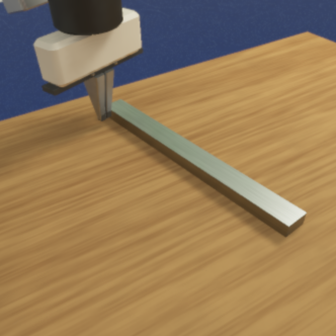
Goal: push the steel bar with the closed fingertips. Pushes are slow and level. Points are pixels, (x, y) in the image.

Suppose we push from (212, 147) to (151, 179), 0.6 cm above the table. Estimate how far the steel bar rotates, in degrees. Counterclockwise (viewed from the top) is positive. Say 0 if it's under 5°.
-26
